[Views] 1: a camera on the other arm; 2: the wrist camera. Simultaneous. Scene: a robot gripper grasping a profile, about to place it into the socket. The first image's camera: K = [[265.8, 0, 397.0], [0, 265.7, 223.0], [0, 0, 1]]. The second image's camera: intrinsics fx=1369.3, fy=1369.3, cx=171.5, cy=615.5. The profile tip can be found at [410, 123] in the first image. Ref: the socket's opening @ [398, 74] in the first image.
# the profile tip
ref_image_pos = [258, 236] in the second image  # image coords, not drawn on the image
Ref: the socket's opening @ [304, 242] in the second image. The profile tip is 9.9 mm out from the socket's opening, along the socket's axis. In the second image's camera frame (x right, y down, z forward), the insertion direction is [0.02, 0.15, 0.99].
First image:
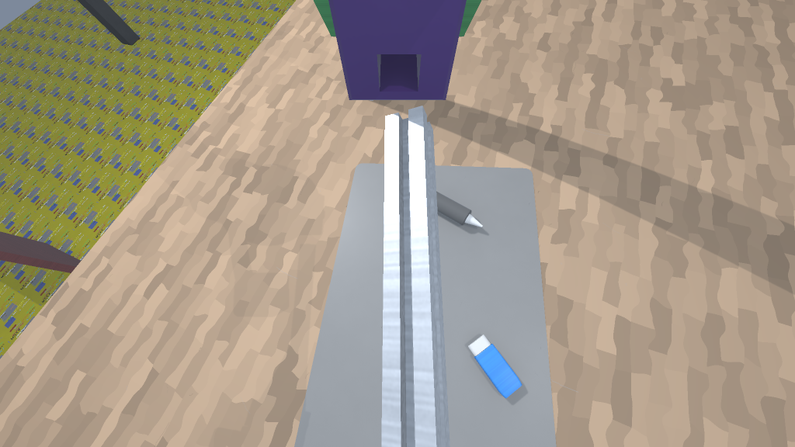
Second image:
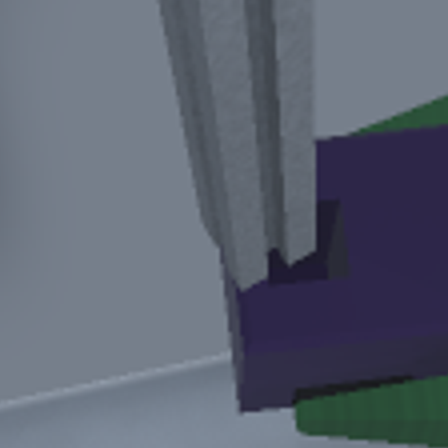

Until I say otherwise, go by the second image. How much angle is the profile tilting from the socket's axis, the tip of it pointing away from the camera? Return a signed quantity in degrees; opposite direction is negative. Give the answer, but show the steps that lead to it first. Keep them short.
Tip at [258, 236]
30 mm back along its center line: [245, 110]
If it were straight, that would be at [269, 106]
The difference has a component of 7.0 px towards the camera
At about 9.53 px/mm, that's 7.0 / 9.53 = 0.7 mm
Its back end leans asin(0.7 / 30) = 1° that way, so its tip points away from the camera
Answer: 1

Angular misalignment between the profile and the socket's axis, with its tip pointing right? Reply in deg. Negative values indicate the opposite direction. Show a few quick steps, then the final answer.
Tip at [258, 236]
30 mm back along its center line: [245, 110]
If it were straight, that would be at [269, 106]
The difference has a component of 23.7 px left
At about 10.2 px/mm, that's 23.7 / 10.2 = 2.3 mm
Its back end leans asin(2.3 / 30) = 4° that way, so its tip points right
Answer: 4

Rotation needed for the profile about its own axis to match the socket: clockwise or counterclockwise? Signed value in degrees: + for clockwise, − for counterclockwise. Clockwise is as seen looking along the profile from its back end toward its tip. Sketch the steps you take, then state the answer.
Across its tip, its midline runs from [221, 256] to [294, 216]
Matched to the socket, that would run from [216, 242] to [299, 230]
So it's rolled about 22° counterclockwise
Answer: 22

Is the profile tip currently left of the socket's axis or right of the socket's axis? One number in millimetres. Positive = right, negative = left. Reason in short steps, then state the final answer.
Tip at [258, 236], socket at [304, 242]
Gap along the axis ≈ 9.9 mm
Pushed straight in, it lands at [255, 269]
Its miss has a component of 45.1 px left
Scale that way ≈ 7.88 px/mm
Offset = 45.1 / 7.88 = 5.7 mm
Answer: -5.7

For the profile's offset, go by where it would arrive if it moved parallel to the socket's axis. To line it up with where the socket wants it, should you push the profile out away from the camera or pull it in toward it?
Push out
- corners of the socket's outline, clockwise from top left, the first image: [376, 54], [421, 54], [418, 91], [379, 91]
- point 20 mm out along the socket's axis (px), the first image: [399, 136]
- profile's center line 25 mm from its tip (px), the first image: [412, 211]
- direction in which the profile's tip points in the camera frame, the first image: [-0.01, -0.95, 0.30]
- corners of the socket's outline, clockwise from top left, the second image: [258, 207], [340, 198], [350, 276], [267, 286]
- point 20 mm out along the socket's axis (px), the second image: [316, 167]
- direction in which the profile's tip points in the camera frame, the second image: [0.10, 0.14, 0.99]
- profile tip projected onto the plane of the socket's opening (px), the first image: [409, 95]
